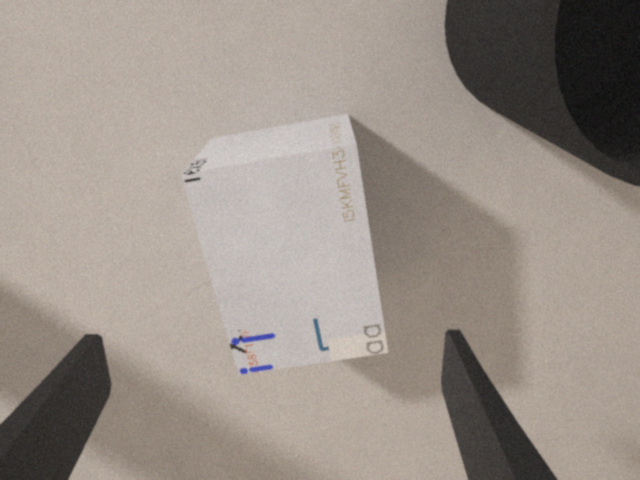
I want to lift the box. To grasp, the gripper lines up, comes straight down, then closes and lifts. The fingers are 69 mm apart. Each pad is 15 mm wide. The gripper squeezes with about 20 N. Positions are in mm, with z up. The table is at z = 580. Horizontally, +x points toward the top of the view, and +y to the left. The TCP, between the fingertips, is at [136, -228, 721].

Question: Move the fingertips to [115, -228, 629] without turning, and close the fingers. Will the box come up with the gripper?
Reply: Yes
